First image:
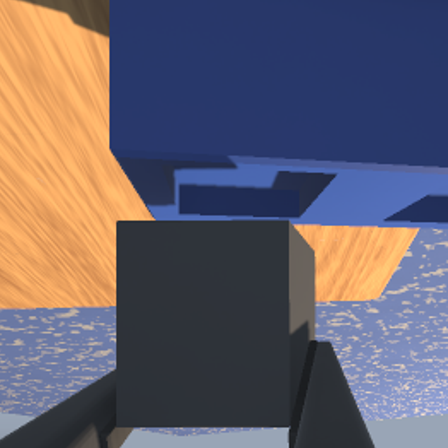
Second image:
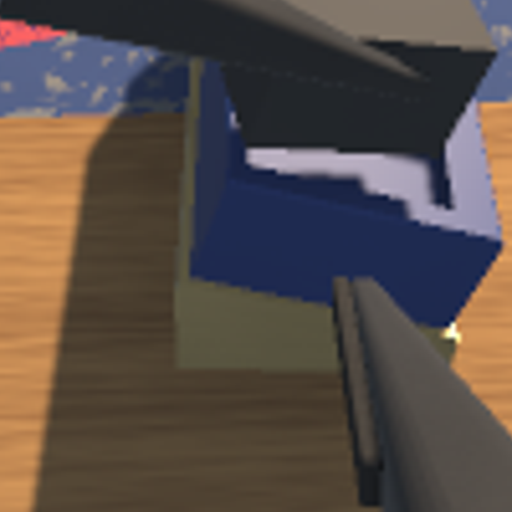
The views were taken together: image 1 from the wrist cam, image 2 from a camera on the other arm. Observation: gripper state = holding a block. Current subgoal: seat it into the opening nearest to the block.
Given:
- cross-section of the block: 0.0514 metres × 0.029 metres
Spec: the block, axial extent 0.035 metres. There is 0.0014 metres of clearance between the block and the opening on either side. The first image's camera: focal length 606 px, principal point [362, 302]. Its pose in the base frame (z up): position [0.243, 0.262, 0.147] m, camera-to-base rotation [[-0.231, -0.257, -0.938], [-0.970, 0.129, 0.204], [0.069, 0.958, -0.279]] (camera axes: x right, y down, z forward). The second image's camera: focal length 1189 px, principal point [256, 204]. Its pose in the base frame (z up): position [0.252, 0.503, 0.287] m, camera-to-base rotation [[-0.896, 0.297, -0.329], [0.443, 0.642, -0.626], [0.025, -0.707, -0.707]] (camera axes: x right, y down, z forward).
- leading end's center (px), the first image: [235, 239]
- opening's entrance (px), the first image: [245, 197]
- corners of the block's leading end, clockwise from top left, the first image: [116, 220], [289, 219], [315, 251], [200, 252]
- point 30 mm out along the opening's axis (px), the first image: [245, 329]
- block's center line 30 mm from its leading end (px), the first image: [235, 382]
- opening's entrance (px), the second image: [349, 144]
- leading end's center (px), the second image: [328, 111]
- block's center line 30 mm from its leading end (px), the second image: [372, 16]
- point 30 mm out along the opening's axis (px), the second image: [393, 55]
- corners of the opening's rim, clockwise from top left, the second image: [249, 80], [441, 126], [454, 210], [247, 163]
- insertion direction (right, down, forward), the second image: [-0.29, 0.68, 0.68]
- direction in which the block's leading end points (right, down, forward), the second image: [-0.29, 0.68, 0.68]
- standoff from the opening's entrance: 10.7 mm
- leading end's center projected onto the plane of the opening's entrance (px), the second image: [314, 142]
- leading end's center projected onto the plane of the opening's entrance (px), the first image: [235, 188]

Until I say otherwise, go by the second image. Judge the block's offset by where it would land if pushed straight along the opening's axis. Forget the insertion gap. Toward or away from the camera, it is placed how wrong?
Too much toward the camera

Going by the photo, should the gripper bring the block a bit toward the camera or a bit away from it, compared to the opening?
A bit away from the camera, 5.5 mm.

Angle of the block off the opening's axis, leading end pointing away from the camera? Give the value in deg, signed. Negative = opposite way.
0

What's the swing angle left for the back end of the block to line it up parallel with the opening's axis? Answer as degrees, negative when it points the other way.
0

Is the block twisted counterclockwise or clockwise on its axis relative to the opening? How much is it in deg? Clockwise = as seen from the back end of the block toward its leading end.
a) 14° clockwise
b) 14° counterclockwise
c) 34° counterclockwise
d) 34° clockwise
b

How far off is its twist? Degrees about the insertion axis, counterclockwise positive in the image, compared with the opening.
+14
